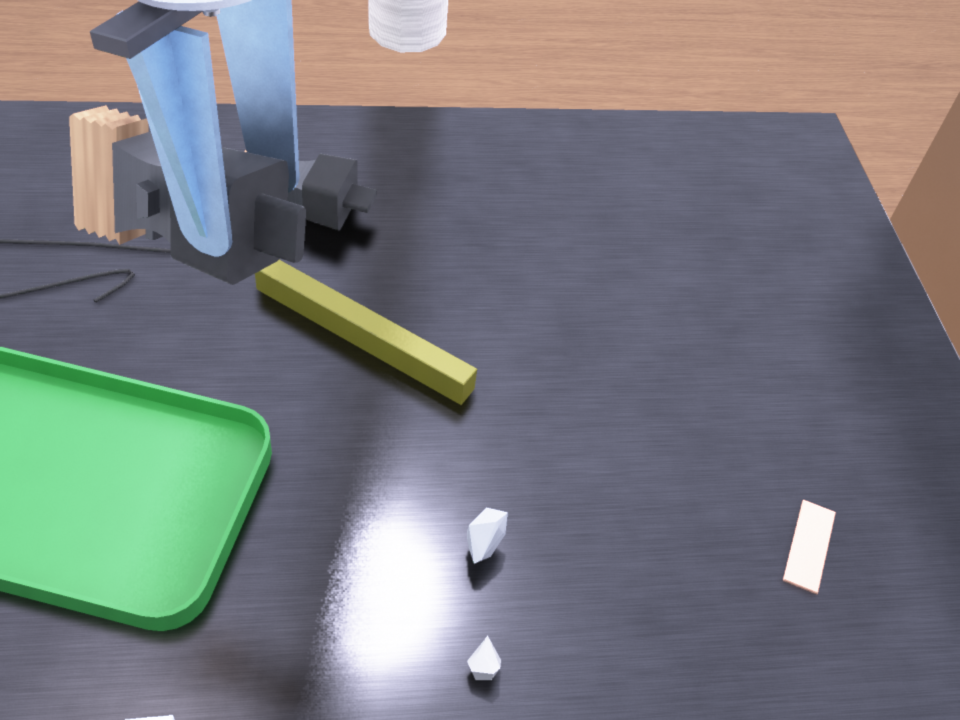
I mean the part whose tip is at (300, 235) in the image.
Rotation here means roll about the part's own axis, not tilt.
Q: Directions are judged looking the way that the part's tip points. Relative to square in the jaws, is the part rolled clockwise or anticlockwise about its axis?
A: Anticlockwise

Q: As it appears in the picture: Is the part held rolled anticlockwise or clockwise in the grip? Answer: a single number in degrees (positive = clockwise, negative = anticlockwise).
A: 17

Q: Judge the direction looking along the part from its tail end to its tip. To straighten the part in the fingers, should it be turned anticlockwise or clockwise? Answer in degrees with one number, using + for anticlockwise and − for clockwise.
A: -17

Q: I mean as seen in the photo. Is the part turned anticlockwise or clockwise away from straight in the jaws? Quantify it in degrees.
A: Clockwise, 17°
